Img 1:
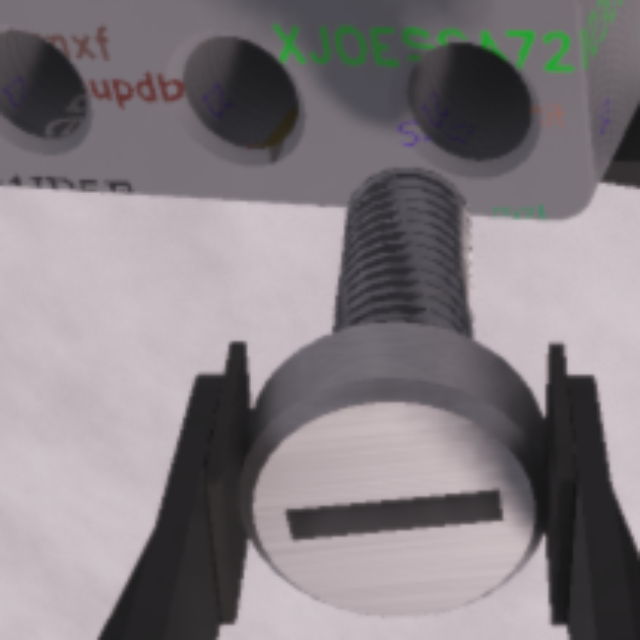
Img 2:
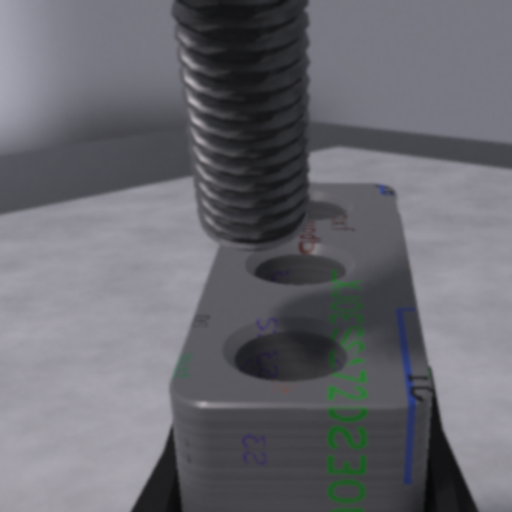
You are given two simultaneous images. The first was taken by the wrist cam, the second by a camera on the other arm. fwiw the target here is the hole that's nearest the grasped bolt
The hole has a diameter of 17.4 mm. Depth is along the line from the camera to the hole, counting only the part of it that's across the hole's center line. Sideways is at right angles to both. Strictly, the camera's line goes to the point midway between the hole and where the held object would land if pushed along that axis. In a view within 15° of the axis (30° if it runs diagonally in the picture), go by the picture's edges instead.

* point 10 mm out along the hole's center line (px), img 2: [289, 286]
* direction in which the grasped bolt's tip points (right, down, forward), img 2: [-0.03, 0.66, 0.75]
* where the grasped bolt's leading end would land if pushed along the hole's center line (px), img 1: [458, 141]
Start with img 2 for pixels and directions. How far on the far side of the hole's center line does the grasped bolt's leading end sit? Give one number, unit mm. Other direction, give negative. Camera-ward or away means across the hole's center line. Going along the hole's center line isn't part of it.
2
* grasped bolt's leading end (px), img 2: [254, 218]
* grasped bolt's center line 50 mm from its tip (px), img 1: [396, 474]
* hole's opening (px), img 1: [465, 109]
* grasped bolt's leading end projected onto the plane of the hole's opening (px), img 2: [260, 341]
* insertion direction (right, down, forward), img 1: [0.31, -0.62, 0.72]
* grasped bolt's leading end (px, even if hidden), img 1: [408, 220]
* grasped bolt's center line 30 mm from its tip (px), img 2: [240, 8]
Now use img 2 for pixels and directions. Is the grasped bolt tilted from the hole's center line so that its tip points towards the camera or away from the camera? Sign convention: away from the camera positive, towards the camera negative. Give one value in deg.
18.5
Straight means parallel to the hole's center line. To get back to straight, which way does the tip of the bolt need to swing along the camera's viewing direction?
Toward the camera
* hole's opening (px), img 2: [290, 346]
